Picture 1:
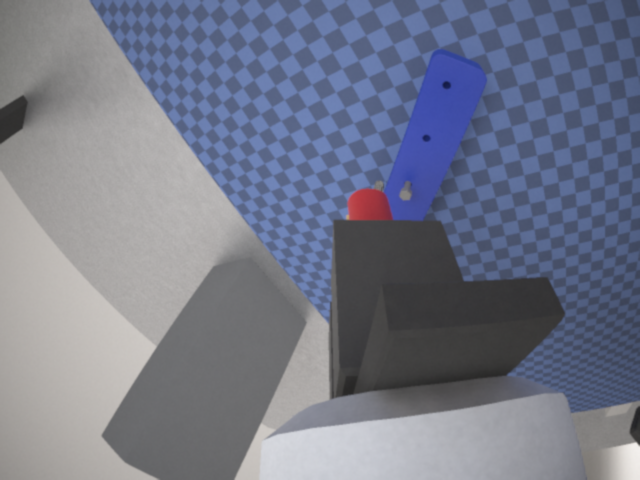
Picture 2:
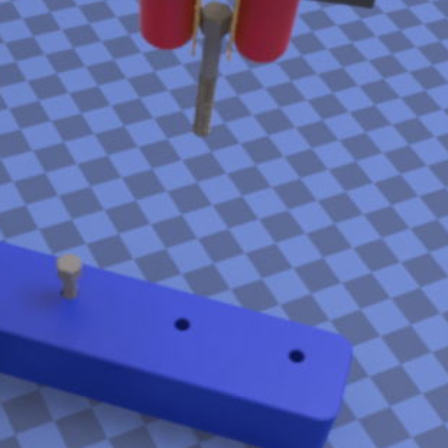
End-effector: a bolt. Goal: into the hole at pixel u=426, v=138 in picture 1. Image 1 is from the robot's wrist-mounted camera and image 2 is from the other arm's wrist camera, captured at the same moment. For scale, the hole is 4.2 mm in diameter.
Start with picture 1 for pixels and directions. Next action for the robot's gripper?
Tilt the bolt's rear end 3.4° left, pivoting on its leading end. Move the bolt 15.8 mm right and 2.8 mm towards the camera. Then guide it straight in.
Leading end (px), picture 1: (379, 184)
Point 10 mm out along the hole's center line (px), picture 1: (425, 146)
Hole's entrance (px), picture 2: (182, 323)
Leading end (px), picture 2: (201, 131)
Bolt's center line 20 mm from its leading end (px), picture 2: (210, 60)
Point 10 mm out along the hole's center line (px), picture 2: (185, 300)
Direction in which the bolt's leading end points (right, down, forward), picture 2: [-0.07, 0.47, 0.88]
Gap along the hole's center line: 51.2 mm
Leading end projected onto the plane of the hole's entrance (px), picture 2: (182, 277)
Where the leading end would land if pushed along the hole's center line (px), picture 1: (396, 135)
